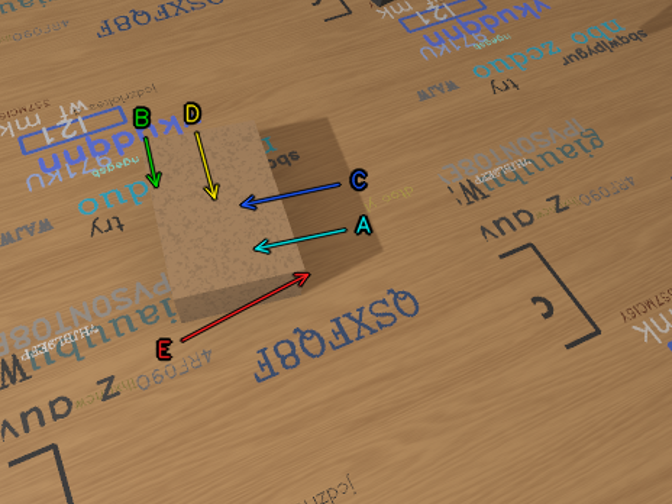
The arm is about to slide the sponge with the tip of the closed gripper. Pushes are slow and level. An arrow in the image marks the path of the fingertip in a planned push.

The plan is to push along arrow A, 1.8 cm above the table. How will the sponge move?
It slides, and turns clockwise by about 20° (seen from above).
